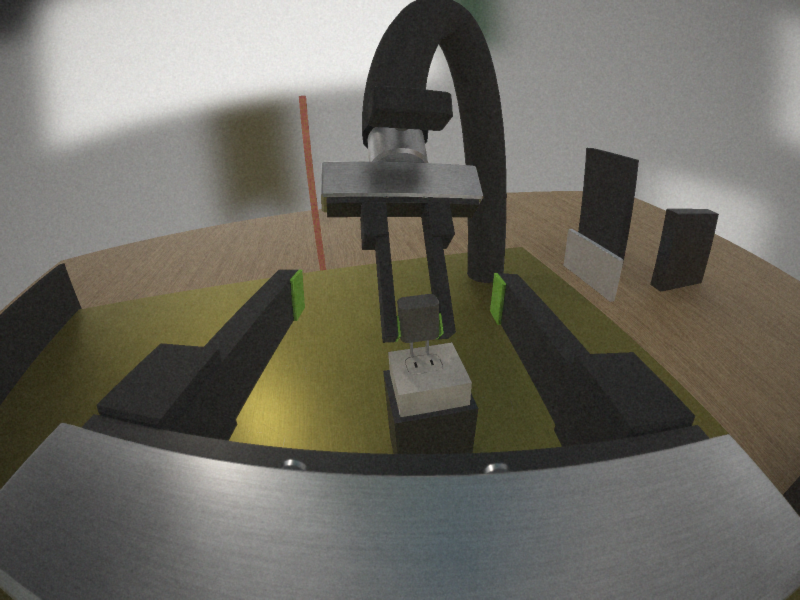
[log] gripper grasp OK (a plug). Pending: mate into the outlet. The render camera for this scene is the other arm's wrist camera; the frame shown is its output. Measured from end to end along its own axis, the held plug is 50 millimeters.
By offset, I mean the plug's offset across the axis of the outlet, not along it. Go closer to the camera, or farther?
Closer.

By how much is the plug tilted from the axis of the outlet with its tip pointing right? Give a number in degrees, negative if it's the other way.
0

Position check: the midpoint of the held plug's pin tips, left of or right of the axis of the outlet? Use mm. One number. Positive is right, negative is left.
-3

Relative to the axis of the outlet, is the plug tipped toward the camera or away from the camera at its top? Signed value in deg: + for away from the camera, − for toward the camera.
0
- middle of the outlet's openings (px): (423, 363)
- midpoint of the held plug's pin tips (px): (419, 354)
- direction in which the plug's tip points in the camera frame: [0.05, 0.87, 0.48]
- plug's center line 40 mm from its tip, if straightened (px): (418, 311)
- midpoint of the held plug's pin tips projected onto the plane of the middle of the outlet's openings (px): (419, 354)
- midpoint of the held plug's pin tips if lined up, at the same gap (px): (423, 363)
